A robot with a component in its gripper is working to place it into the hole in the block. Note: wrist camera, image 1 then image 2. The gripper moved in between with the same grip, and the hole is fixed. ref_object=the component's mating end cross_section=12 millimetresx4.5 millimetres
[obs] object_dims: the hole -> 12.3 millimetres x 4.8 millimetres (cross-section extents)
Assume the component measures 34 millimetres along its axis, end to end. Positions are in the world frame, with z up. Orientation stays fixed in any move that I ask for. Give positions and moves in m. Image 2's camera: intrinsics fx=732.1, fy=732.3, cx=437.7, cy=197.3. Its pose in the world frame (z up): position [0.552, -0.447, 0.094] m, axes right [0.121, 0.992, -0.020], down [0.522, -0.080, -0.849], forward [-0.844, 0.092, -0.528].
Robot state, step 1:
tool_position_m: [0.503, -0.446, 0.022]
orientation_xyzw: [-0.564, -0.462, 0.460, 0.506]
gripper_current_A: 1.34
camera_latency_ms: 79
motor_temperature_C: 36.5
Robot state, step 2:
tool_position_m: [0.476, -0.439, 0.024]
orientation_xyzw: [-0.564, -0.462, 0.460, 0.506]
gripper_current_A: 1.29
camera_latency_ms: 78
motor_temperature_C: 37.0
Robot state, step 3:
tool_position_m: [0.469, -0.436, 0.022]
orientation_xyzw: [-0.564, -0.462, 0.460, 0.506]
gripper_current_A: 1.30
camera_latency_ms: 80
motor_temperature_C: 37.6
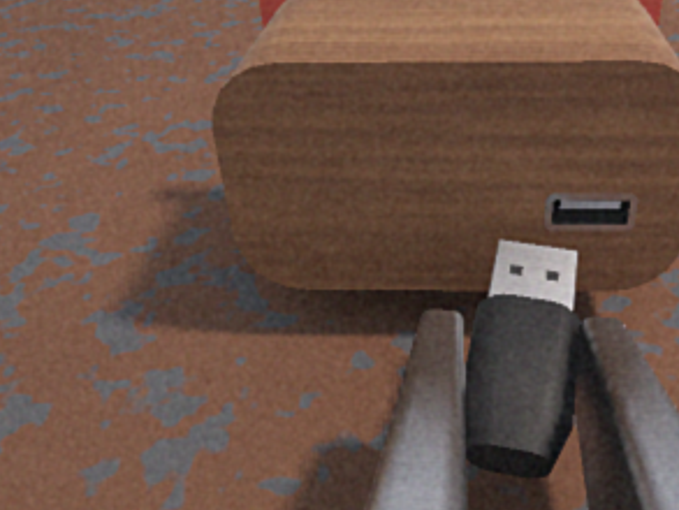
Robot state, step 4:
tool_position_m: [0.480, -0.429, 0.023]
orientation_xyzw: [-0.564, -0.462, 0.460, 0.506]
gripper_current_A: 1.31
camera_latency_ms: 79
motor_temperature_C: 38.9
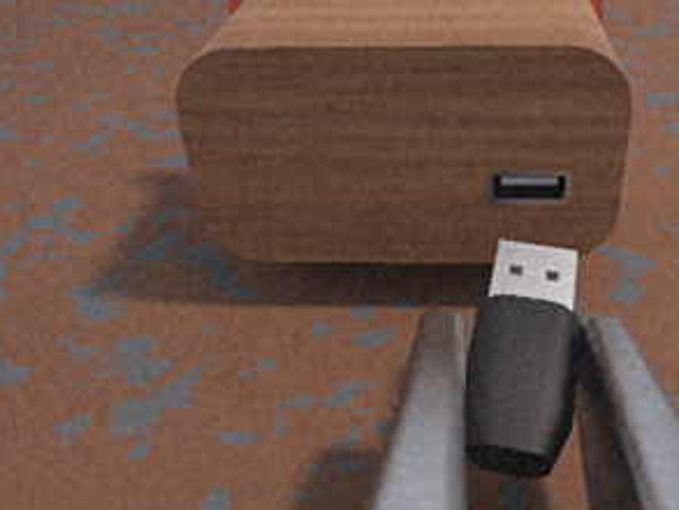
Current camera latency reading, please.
79 ms
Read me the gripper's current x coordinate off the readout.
0.480
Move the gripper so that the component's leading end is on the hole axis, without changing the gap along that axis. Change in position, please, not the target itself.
[0.000, 0.000, 0.001]
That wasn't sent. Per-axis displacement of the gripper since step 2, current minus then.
[0.004, 0.010, -0.001]
